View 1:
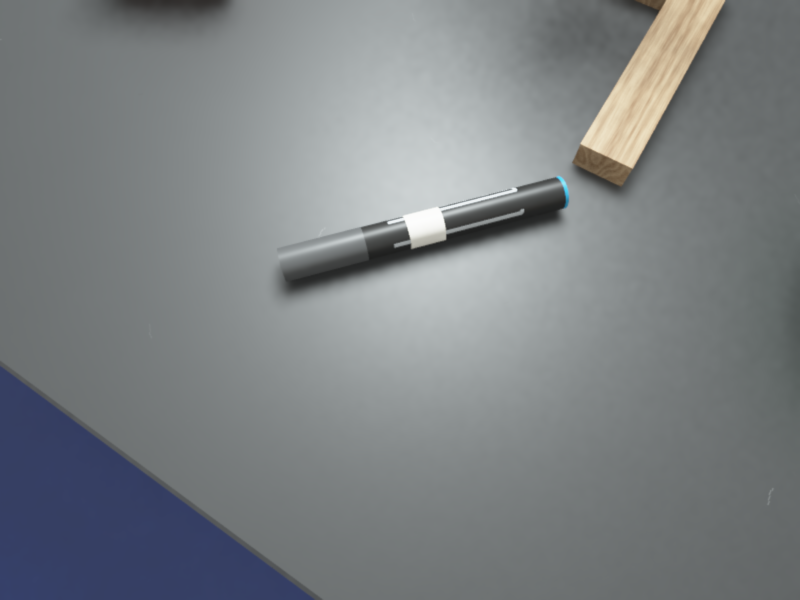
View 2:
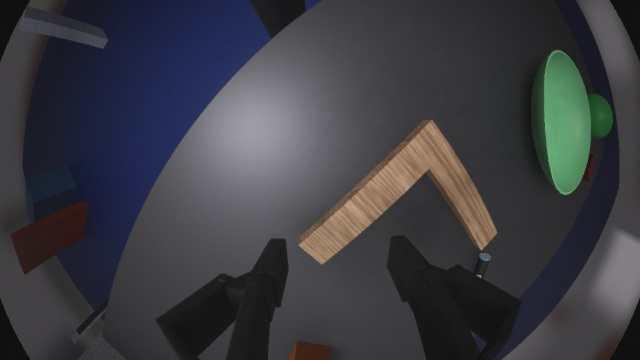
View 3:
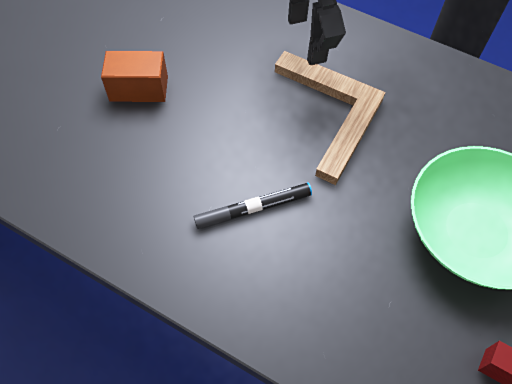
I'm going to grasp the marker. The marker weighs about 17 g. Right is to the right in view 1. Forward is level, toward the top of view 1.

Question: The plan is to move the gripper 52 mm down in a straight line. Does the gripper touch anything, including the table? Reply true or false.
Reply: true
